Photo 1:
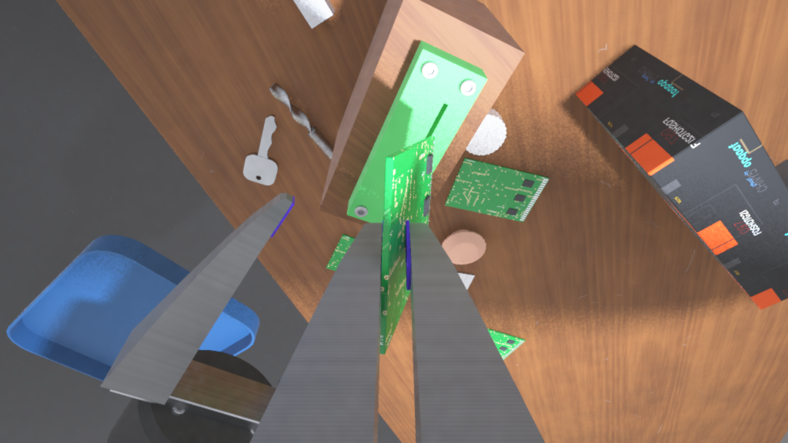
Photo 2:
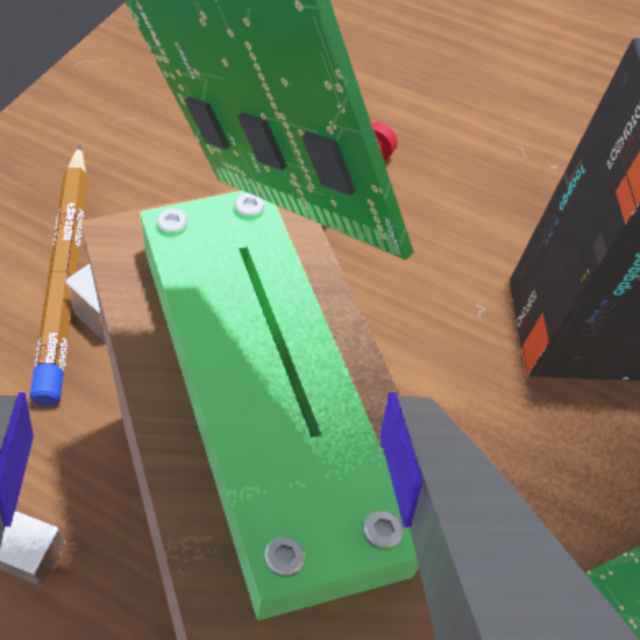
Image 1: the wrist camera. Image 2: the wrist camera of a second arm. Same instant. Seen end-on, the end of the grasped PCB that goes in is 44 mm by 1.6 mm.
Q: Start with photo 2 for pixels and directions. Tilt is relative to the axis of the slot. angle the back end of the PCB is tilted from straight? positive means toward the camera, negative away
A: -7°
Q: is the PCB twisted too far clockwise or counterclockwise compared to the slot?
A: counterclockwise
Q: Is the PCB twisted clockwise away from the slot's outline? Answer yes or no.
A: No
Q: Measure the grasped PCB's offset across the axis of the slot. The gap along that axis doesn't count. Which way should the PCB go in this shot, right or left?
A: It should go left.
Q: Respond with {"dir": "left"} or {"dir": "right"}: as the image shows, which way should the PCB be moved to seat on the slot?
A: {"dir": "left"}
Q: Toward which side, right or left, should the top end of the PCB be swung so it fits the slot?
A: right
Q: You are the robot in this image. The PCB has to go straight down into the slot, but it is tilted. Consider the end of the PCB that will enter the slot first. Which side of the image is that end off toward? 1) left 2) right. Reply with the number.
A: 2
